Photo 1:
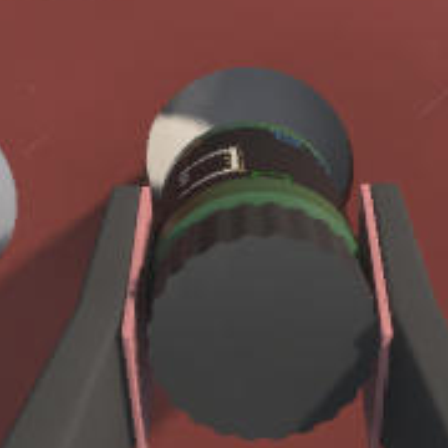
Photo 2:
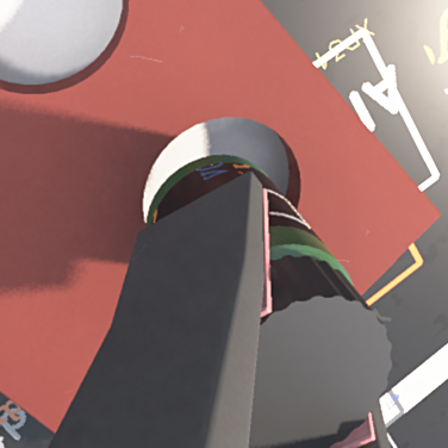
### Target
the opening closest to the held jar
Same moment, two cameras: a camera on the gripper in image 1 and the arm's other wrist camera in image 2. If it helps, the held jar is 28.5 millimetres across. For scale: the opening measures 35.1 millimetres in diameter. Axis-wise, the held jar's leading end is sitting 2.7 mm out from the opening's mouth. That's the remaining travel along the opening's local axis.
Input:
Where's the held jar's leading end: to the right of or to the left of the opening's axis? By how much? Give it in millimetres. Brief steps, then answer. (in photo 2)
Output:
Leading end at [210, 214], opening at [224, 196]
Gap along the axis ≈ 2.7 mm
Pushed straight in, it lands at [207, 209]
Its miss has a component of 17.4 px to the left
Scale that way ≈ 4.56 px/mm
Offset = 17.4 / 4.56 = 3.8 mm
Answer: 3.8 mm left

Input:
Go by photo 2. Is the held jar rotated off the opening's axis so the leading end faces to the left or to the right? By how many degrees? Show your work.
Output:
Leading end at [210, 214]
50 mm back along its center line: [299, 361]
If it were straight, that would be at [298, 349]
The difference has a component of 1.4 px to the right
At about 6.25 px/mm, that's 1.4 / 6.25 = 0.2 mm
Its rear end leans asin(0.2 / 50) = 0° that way
Answer: 0 degrees

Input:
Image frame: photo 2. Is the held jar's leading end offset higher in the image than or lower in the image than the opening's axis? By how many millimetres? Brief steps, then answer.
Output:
Leading end at [210, 214], opening at [224, 196]
Gap along the axis ≈ 2.7 mm
Pushed straight in, it lands at [207, 209]
Its miss has a component of 11.2 px toward the bottom of the picture
Scale that way ≈ 4.4 px/mm
Offset = 11.2 / 4.4 = 2.5 mm
Answer: 2.5 mm lower

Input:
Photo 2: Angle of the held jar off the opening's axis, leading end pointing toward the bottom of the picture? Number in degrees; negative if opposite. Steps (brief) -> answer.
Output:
Leading end at [210, 214]
50 mm back along its center line: [299, 361]
If it were straight, that would be at [298, 349]
The difference has a component of 12.7 px toward the bottom of the picture
At about 5.94 px/mm, that's 12.7 / 5.94 = 2.1 mm
Its rear end leans asin(2.1 / 50) = 2° that way, so its leading end points toward the top of the picture
Answer: -2
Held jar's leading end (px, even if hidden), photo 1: [247, 202]
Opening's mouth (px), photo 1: [248, 171]
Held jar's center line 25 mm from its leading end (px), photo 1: [253, 255]
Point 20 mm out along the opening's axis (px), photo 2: [254, 236]
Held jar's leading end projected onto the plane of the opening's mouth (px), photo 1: [247, 197]

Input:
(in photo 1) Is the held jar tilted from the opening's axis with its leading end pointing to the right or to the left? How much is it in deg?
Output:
2 degrees left

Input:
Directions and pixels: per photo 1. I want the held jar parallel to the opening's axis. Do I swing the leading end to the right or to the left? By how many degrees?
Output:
2 degrees right
